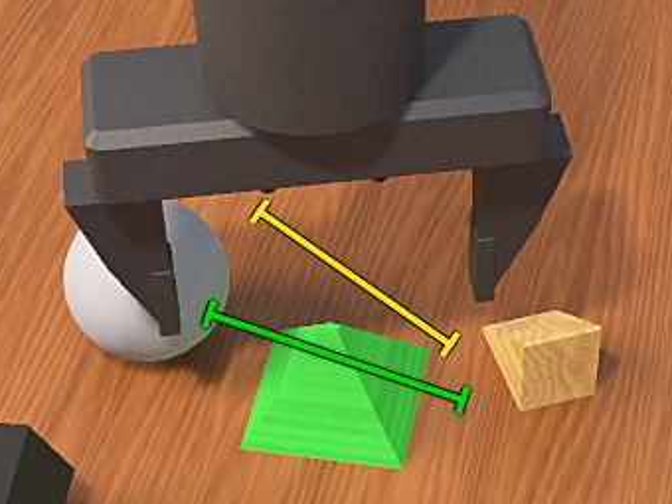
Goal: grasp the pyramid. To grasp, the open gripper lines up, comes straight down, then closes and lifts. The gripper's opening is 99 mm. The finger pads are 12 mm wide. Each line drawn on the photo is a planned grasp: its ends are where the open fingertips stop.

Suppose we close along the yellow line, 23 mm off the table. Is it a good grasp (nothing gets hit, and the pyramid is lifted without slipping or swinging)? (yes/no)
no
